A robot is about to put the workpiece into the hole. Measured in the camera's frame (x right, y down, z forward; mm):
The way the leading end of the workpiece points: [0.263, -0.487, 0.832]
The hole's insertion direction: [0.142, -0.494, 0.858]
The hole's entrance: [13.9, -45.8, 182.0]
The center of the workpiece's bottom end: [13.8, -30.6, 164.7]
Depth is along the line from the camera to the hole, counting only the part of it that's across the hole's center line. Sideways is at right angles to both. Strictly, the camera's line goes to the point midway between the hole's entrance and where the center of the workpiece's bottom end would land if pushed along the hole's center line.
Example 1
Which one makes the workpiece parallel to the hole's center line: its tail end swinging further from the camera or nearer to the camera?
nearer

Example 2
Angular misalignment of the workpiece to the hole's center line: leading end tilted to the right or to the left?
right

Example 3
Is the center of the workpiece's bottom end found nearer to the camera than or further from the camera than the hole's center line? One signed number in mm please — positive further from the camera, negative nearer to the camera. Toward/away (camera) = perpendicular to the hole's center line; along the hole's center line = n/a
+4

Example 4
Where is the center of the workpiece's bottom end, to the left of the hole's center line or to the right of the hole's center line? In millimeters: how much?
right, 4 mm
